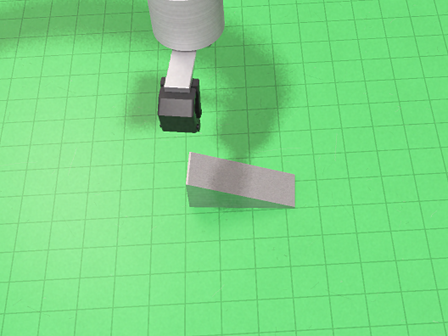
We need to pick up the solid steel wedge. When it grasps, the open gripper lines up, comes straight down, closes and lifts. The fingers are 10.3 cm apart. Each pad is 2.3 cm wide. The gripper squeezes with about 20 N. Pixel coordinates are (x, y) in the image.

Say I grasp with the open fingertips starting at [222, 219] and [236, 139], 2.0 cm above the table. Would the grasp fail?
No
